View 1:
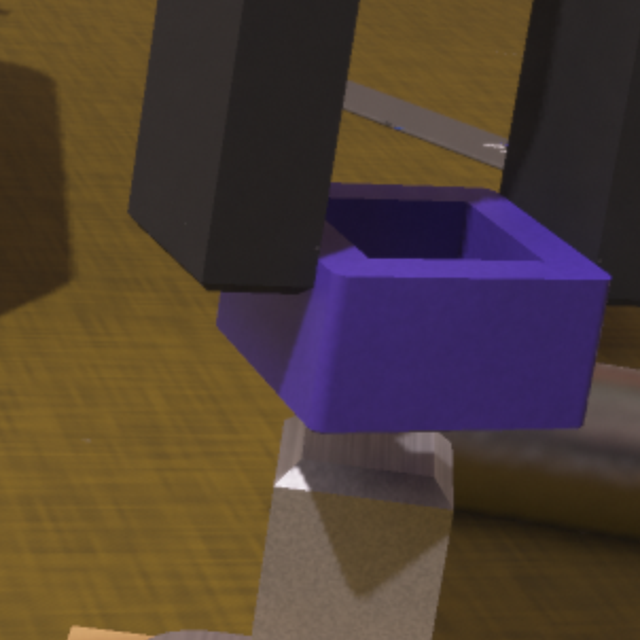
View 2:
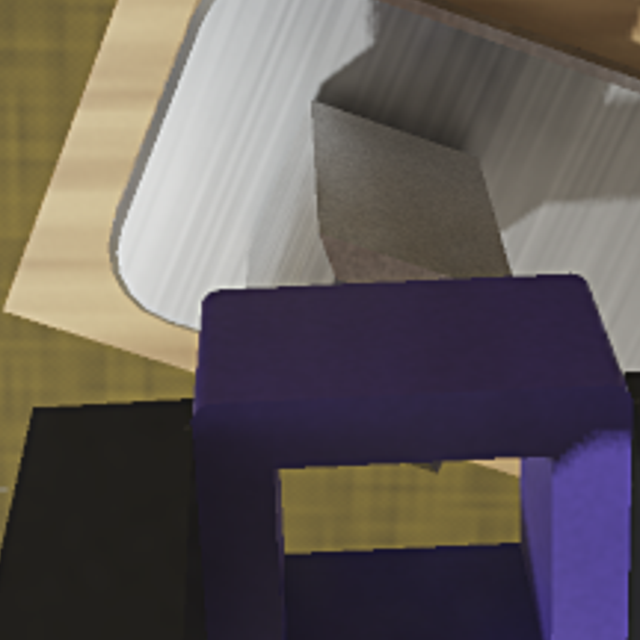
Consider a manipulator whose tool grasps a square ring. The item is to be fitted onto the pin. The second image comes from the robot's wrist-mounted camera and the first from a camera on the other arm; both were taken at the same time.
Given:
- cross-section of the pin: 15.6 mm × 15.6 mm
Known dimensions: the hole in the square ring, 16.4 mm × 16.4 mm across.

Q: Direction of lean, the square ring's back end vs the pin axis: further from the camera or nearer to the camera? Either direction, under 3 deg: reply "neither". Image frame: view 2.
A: neither

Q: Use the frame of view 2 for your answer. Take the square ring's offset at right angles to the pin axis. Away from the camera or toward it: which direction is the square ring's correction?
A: Toward the camera.

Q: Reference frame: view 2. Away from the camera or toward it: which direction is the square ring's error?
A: Away from the camera.

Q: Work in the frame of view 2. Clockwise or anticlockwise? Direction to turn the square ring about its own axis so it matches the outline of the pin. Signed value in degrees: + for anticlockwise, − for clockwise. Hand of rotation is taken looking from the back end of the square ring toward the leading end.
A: -23

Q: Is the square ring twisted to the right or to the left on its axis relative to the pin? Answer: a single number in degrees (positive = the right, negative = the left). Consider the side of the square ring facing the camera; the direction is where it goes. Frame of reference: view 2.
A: -23

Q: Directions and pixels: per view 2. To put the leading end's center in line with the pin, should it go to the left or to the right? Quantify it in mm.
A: 0.6 mm left
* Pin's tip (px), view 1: [369, 443]
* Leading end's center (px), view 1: [396, 376]
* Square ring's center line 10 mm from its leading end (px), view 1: [413, 269]
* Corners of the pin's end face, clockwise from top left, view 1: [308, 410], [433, 428], [434, 476], [301, 458]
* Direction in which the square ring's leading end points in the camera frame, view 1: [-0.17, 0.95, 0.26]
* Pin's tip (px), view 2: [381, 371]
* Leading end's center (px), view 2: [399, 446]
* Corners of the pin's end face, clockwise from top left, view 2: [335, 278], [486, 328], [425, 460], [277, 412]
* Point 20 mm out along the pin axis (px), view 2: [402, 549]
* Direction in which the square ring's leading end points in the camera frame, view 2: [-0.02, -0.30, 0.95]
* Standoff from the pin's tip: 7.0 mm
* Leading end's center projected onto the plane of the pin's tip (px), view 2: [392, 390]
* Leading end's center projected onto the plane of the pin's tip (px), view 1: [384, 450]
